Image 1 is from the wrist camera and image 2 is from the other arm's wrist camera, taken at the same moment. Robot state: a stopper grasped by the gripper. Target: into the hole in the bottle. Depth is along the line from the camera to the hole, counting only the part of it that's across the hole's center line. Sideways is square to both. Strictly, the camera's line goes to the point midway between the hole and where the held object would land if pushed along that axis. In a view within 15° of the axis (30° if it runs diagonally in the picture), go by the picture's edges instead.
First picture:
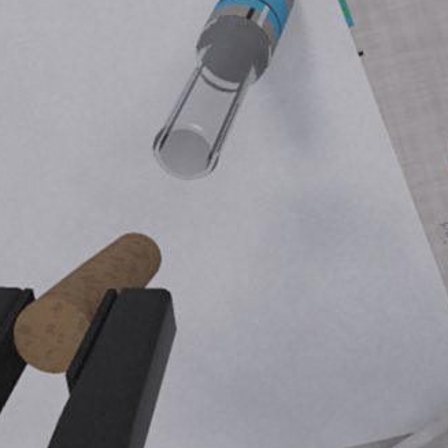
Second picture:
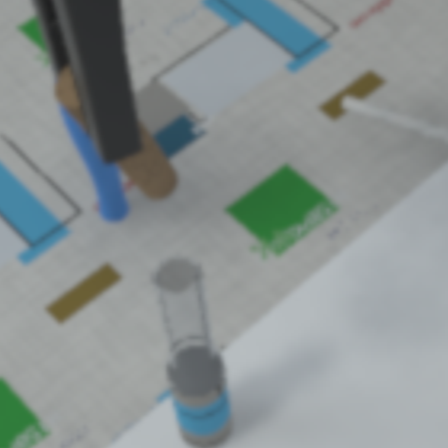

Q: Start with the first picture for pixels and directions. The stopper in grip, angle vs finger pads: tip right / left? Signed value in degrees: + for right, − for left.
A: -1
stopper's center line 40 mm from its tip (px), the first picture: (62, 327)
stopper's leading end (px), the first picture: (135, 257)

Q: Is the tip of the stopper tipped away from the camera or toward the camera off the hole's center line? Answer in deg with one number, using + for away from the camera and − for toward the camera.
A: 16
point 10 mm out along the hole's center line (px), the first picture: (174, 174)
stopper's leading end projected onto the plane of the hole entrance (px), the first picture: (185, 153)
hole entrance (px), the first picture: (185, 152)
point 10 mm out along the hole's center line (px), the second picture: (173, 255)
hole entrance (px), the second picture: (177, 275)

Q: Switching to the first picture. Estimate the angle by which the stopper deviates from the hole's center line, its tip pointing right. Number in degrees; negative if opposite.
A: 8

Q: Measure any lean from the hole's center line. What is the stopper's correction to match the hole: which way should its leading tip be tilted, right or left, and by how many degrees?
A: Left, 8 degrees
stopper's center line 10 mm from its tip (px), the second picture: (143, 162)
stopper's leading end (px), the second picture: (160, 182)
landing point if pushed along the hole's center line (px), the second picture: (177, 275)
